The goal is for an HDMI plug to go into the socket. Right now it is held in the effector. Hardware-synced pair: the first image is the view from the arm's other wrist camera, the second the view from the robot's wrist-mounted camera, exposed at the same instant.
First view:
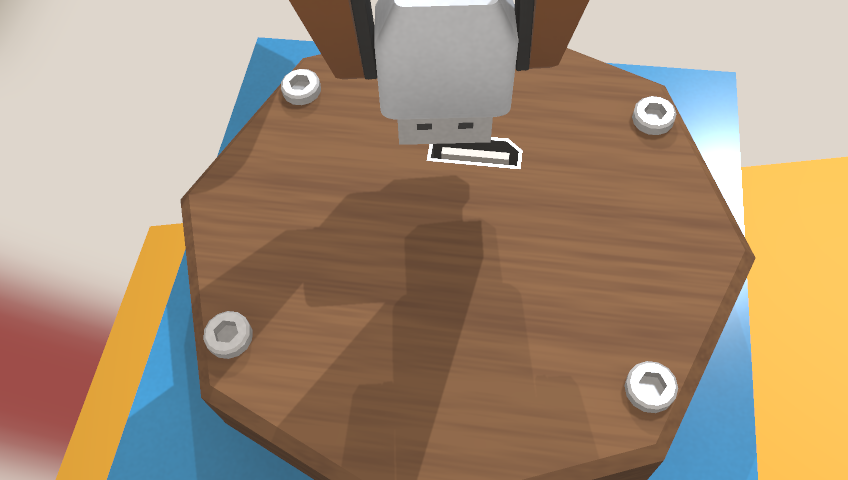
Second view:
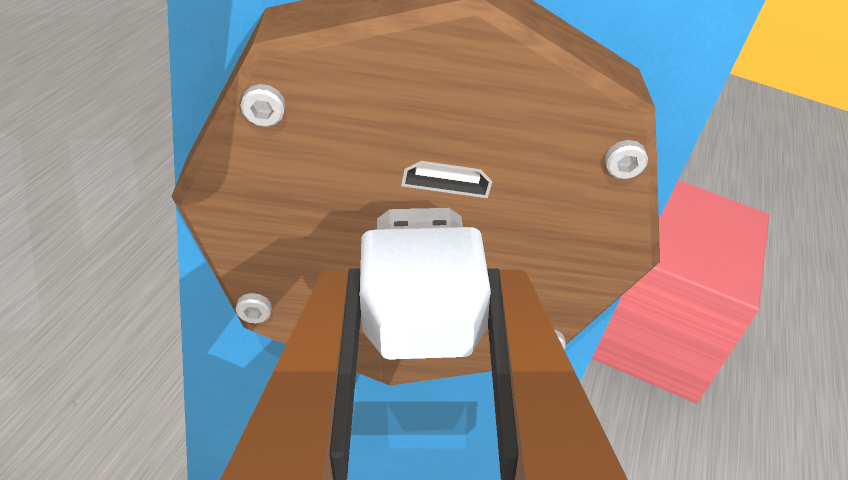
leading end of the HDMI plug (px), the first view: (444, 133)
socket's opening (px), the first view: (475, 150)
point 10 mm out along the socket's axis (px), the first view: (475, 112)
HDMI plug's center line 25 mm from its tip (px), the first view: (445, 5)
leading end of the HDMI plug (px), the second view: (419, 218)
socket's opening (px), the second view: (447, 178)
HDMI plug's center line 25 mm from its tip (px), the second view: (426, 324)
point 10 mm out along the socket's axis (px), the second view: (449, 215)
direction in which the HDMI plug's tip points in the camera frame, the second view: [-0.04, -0.62, 0.78]
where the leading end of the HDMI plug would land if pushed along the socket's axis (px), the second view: (419, 189)
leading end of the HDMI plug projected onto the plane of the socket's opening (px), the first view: (446, 163)
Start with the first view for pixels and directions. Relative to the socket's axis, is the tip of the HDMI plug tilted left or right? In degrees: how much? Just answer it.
left, 2°
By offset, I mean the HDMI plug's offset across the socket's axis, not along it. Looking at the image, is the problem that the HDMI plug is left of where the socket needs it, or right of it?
It's left of it.
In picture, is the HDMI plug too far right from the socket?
No
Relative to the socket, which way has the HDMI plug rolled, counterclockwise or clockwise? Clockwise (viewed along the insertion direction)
counterclockwise
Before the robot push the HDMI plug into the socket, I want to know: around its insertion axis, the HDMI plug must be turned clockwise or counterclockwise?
Clockwise
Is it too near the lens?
Yes
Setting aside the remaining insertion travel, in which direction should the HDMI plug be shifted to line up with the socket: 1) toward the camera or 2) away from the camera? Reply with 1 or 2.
2
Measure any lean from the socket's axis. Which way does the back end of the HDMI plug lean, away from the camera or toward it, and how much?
Away from the camera, 3 degrees.
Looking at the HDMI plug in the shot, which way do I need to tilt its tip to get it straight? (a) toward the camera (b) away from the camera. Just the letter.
b
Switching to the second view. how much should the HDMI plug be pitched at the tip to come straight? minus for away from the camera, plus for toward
+3°
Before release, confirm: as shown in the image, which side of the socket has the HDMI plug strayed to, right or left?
Left
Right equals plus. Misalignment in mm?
-5.0 mm
